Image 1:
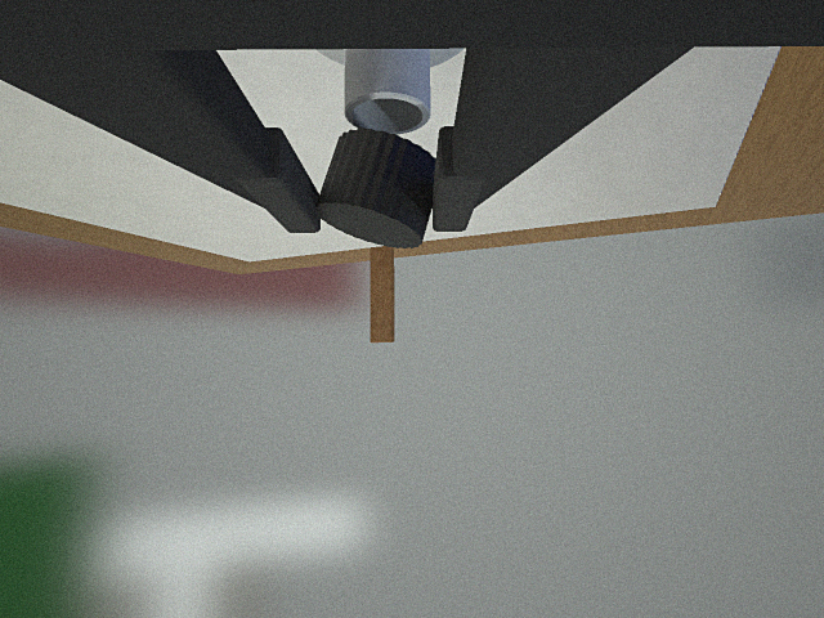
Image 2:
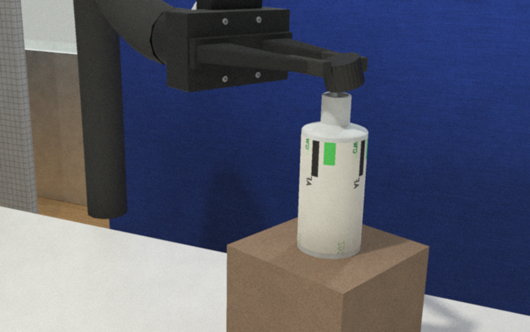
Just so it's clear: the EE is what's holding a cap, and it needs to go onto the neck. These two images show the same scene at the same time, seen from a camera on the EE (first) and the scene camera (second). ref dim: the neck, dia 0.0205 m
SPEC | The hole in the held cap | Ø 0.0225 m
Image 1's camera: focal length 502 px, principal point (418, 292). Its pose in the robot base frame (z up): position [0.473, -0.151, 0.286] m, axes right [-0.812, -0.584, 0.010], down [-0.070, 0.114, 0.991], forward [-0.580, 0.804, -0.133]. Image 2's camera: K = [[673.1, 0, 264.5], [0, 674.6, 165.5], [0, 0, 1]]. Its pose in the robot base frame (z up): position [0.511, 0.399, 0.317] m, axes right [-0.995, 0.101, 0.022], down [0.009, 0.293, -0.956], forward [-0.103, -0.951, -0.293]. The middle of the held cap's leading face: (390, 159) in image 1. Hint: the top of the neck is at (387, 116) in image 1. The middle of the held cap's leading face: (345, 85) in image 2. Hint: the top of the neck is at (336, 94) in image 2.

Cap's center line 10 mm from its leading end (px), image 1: (378, 195)
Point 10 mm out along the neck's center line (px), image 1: (387, 156)
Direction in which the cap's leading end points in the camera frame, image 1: [0.27, -0.94, 0.19]
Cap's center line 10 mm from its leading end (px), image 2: (342, 71)
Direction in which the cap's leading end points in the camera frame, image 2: [0.23, 0.88, 0.42]
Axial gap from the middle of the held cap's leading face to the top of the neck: 7.7 mm
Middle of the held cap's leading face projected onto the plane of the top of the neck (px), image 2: (344, 96)
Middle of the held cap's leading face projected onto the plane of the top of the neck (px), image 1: (390, 130)
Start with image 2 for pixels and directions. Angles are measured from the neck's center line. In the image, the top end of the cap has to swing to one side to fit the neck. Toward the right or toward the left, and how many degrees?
Toward the right, 13.3°
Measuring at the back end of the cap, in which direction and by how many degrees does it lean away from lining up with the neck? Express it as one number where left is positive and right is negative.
+13.3°
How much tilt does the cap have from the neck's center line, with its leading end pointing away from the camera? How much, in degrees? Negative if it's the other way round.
10.0
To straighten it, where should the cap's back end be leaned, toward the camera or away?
It should be leaned away from the camera.
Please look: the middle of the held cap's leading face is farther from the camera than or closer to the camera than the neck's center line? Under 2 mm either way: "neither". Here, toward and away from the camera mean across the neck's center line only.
Closer
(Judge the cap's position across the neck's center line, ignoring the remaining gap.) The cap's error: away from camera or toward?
Toward the camera.
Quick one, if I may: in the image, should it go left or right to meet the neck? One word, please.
left
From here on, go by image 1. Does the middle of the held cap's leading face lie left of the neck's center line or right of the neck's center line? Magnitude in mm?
0.6 mm right
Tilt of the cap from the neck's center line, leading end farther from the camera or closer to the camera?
Farther
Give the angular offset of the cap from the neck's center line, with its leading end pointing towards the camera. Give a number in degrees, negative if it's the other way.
-2.6
